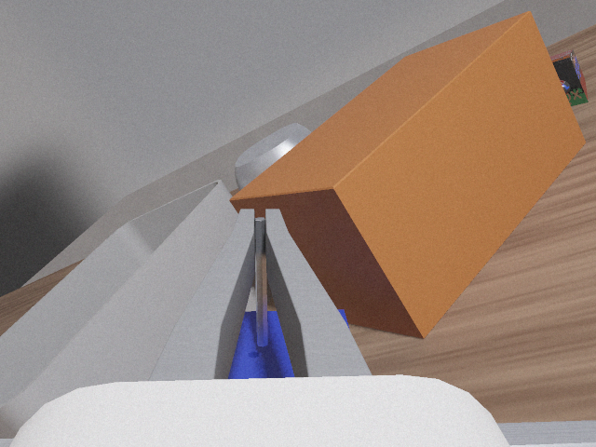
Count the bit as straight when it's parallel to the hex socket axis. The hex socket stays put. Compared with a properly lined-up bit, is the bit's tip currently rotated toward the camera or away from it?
The tip is rotated 3° toward the camera.

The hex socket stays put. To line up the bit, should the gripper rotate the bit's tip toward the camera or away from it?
Rotate the tip 3° away from the camera.

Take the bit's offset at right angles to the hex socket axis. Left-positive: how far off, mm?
-3.3 mm

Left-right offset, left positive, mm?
-3.3 mm

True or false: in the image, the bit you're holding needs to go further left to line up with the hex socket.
True
